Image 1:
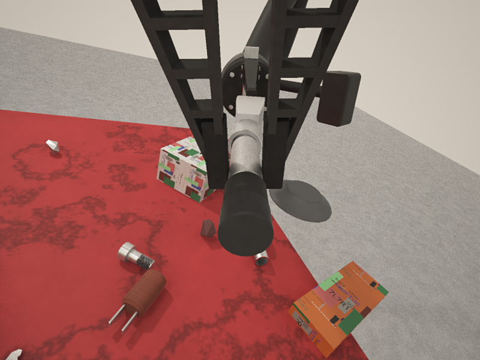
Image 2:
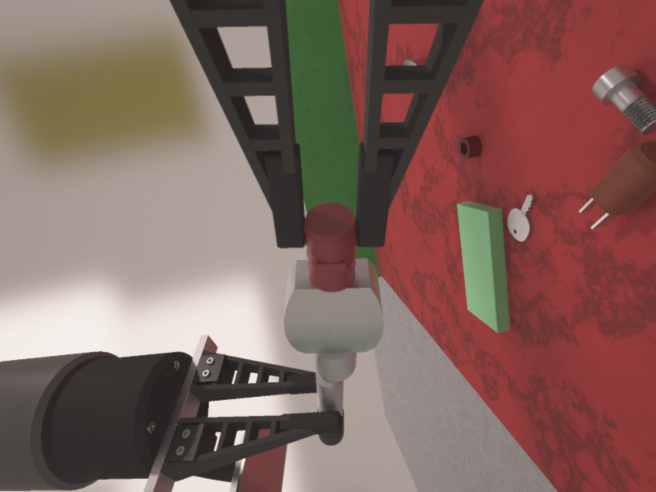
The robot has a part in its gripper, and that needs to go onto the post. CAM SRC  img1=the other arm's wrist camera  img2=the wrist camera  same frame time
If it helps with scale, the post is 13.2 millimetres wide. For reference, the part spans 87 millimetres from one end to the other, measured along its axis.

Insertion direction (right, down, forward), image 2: [0.01, 0.75, 0.66]
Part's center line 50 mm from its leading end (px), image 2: [333, 296]
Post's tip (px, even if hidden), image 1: [245, 147]
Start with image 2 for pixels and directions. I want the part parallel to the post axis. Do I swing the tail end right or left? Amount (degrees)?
Right, 1°
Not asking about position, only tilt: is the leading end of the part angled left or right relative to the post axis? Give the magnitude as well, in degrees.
Right, 1°
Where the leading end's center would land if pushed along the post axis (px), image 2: [335, 371]
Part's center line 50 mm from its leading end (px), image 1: [249, 121]
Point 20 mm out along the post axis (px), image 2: [329, 348]
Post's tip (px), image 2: [329, 372]
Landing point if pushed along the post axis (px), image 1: [244, 152]
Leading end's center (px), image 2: [335, 362]
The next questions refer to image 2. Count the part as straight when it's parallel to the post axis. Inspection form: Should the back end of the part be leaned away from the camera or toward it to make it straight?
The back end should be leaned 4° away from the camera.
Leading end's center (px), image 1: [244, 146]
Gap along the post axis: 8.7 mm
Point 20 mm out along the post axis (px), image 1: [245, 135]
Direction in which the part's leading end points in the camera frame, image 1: [-0.09, 0.45, -0.89]
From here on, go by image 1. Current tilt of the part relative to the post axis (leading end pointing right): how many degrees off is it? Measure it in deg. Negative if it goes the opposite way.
-4
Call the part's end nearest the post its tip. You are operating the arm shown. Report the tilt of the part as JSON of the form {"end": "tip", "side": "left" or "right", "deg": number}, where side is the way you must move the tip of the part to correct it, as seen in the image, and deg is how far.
{"end": "tip", "side": "right", "deg": 4}
